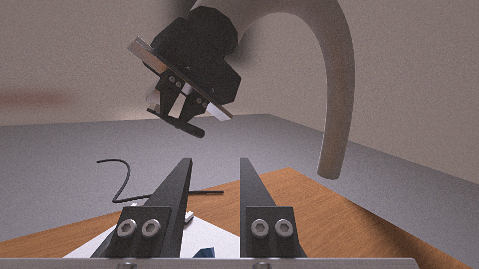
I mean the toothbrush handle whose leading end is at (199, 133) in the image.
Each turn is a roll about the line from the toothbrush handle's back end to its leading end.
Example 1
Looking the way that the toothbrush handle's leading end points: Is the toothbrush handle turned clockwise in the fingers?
Yes
